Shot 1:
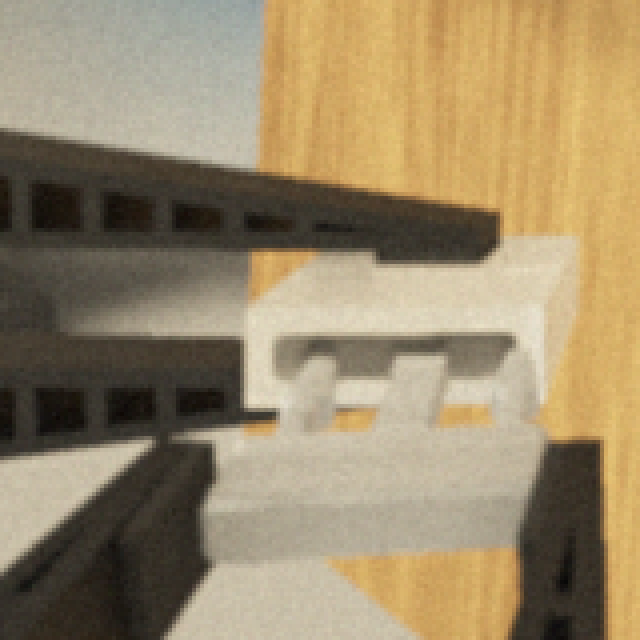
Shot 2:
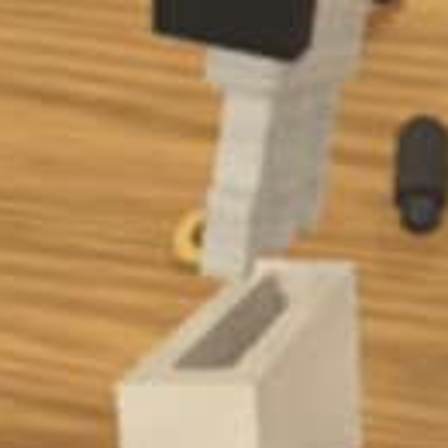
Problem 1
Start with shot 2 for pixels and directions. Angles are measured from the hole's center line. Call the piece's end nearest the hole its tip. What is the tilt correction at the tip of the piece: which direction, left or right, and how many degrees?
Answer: Right, 11°
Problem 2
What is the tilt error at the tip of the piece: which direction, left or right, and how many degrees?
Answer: Left, 11°
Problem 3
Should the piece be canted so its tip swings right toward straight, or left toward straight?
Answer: Right
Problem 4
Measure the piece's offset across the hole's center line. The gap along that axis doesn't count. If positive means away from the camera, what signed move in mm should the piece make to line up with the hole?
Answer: -5 mm
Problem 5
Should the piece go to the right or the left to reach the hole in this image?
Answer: The left
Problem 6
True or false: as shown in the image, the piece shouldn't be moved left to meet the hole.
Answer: False
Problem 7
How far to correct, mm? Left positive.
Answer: 2 mm
